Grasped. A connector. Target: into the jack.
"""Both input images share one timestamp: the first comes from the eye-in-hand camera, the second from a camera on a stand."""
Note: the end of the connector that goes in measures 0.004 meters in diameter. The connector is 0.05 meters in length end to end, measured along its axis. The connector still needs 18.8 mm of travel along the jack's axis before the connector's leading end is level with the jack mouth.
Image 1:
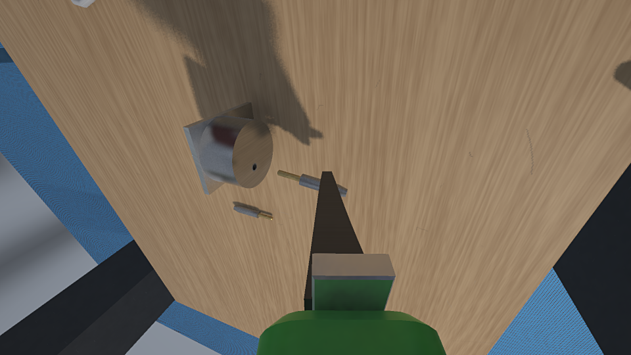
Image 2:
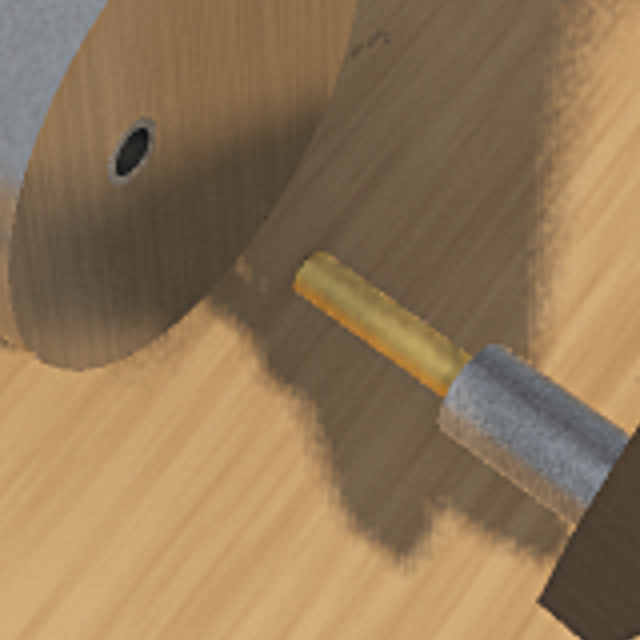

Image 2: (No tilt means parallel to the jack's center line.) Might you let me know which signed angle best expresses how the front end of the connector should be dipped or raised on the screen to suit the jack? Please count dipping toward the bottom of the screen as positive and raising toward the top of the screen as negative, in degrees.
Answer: +5°

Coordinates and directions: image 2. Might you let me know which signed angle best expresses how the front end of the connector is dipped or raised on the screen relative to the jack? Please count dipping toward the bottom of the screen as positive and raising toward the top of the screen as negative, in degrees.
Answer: -5°

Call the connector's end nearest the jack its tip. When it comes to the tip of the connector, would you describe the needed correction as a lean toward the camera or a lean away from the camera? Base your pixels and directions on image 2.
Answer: Toward
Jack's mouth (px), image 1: [254, 167]
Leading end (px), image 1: [278, 172]
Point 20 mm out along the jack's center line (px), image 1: [278, 172]
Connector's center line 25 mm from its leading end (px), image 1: [310, 182]
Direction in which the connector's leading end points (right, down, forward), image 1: [-0.93, -0.28, 0.23]
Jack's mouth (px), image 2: [132, 151]
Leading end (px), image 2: [305, 268]
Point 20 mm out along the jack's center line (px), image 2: [323, 259]
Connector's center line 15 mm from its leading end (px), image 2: [444, 367]
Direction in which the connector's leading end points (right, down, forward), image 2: [-0.75, -0.48, 0.47]
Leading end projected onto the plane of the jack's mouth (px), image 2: [126, 166]
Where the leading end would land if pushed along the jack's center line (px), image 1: [255, 167]

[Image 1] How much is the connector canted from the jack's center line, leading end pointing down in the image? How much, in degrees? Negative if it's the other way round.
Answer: -5

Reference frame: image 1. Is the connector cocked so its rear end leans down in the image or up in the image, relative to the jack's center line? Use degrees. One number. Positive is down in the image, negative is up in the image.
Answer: +5
